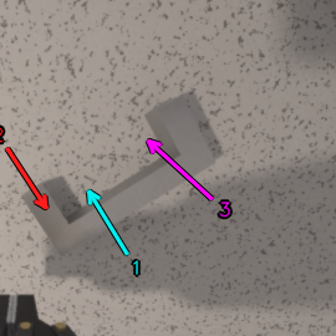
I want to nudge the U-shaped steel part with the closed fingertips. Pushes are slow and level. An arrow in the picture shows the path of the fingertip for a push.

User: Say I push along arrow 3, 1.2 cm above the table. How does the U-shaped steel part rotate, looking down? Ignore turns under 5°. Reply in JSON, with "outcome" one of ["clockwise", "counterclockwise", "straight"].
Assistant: {"outcome": "counterclockwise"}
